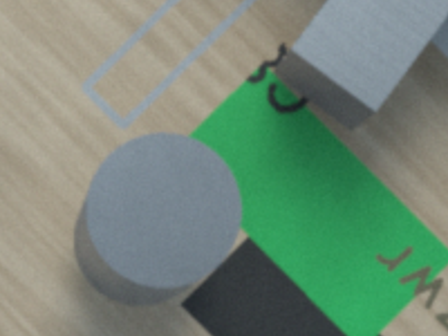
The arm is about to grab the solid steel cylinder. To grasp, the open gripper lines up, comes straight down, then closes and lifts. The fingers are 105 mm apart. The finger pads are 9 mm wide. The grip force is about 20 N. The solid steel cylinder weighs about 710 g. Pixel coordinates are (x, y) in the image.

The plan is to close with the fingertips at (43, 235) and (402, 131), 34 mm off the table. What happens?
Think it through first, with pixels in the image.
Way in: clear.
The fingers overlap it by 38 mm from their tips.
Width at the pads: 38 mm
Once gripped, the pads press on it about 15° from head-on.
Weight: about 710 g
Center of mass: (150, 226), 6 mm horizontally from the middle of where it's gripped
The pads can hold that.
Answer: It's held firmly, and lifts cleanly.
